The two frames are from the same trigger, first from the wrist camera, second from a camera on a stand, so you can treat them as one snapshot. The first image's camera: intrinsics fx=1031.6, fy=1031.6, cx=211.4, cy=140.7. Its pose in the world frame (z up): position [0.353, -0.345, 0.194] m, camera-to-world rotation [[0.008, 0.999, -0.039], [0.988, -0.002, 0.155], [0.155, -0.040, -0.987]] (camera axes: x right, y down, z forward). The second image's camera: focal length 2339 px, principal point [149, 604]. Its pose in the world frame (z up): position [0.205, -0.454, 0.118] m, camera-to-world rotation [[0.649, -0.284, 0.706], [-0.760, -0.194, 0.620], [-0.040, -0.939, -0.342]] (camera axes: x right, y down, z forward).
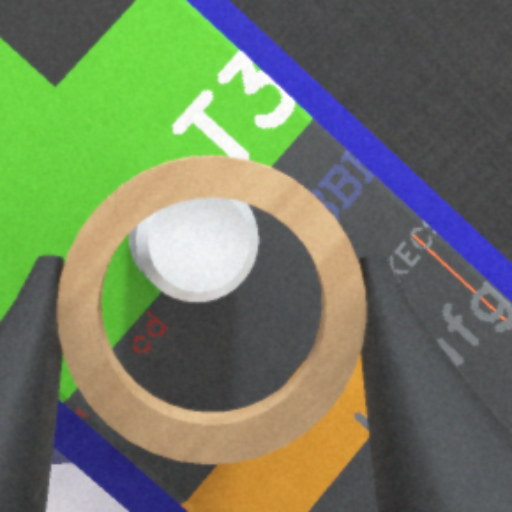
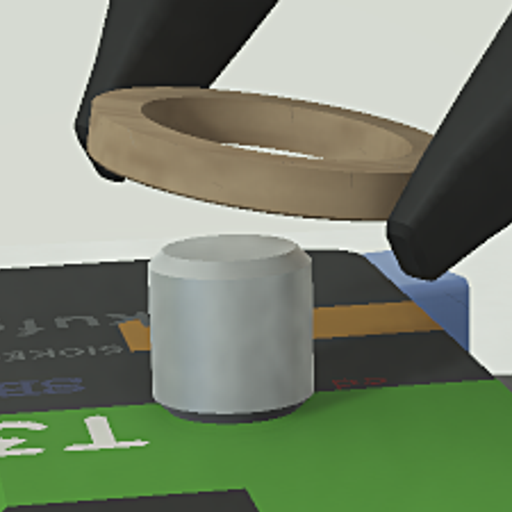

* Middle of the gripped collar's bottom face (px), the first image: [211, 303]
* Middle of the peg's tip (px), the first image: [199, 240]
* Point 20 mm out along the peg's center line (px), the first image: [229, 252]
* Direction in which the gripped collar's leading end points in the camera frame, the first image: [0.00, -0.04, 1.00]
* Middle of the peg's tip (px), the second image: [229, 247]
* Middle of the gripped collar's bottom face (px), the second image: [269, 174]
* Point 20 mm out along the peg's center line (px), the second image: [222, 8]
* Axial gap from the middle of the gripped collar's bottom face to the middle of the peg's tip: 5.2 mm
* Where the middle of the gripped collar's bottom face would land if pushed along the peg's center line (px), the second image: [270, 233]
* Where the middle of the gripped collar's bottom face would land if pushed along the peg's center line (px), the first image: [204, 298]
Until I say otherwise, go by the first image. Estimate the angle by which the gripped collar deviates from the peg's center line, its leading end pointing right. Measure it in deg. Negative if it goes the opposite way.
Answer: 9
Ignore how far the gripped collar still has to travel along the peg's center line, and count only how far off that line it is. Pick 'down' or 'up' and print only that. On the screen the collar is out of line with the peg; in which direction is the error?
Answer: down
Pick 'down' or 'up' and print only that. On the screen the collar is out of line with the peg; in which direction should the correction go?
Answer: up
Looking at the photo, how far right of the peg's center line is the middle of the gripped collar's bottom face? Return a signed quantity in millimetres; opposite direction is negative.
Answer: 0.6
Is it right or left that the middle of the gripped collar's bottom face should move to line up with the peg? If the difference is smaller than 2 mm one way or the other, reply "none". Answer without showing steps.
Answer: none
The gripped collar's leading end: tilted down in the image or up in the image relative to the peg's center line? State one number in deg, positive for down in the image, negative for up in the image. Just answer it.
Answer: -5
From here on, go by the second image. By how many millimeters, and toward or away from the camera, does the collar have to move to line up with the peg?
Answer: 5.4 mm toward the camera.
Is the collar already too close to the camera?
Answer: No
